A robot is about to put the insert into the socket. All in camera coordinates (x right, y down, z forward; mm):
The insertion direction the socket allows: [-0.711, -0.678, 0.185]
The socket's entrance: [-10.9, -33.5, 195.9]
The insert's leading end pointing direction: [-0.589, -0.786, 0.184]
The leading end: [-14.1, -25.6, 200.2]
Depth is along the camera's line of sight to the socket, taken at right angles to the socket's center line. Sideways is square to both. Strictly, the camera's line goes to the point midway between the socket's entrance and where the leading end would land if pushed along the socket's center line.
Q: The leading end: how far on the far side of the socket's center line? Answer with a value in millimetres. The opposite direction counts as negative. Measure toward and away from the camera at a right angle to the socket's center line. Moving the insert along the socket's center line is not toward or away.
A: 4.3

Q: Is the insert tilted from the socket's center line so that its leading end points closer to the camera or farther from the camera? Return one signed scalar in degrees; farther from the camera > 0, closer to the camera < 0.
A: 1

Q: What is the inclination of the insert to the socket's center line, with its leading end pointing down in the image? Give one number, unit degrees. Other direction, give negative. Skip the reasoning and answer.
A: -9

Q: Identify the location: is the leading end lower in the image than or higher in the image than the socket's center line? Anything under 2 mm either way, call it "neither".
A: Lower
